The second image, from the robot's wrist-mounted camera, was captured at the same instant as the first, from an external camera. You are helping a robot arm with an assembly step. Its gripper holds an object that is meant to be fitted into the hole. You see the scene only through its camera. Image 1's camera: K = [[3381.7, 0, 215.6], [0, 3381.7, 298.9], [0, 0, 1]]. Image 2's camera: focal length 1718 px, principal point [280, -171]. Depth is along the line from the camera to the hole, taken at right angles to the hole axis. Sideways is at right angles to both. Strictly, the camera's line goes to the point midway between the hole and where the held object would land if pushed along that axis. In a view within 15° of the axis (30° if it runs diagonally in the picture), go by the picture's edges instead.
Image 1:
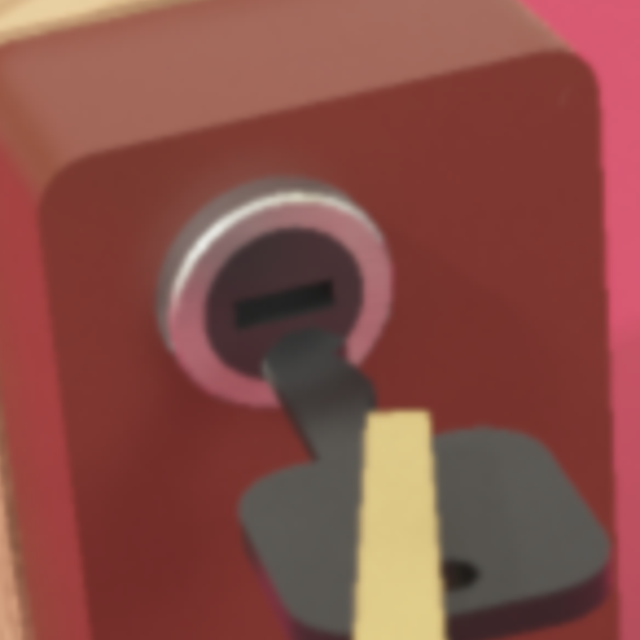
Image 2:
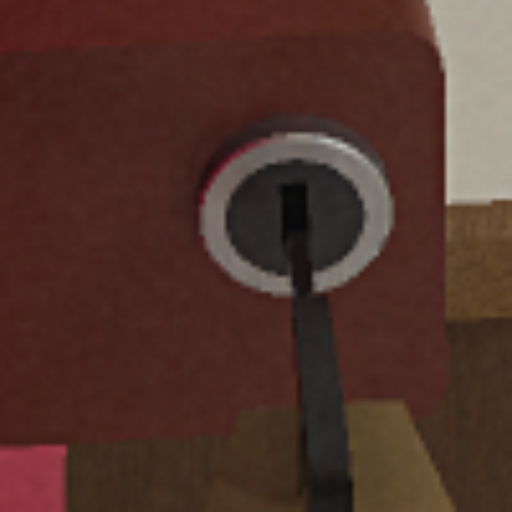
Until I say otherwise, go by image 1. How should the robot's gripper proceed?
Tilt the object's rear end 3° right and 3° away from the camera, pivoting on its leading end. Shift the object 0.7 mm right. Then slide it straight in.
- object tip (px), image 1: [300, 340]
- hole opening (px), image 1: [284, 304]
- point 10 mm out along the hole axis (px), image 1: [327, 361]
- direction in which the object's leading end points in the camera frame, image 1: [-0.24, -0.43, 0.87]
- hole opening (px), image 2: [295, 219]
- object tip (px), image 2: [297, 250]
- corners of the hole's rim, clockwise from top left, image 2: [279, 183], [306, 181], [310, 253], [283, 255]
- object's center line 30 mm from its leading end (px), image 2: [323, 465]
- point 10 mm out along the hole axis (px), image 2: [300, 284]
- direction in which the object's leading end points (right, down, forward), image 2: [-0.06, -0.32, 0.95]
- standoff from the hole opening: 5.9 mm
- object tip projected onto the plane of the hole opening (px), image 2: [294, 212]
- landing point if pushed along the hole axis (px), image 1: [275, 306]
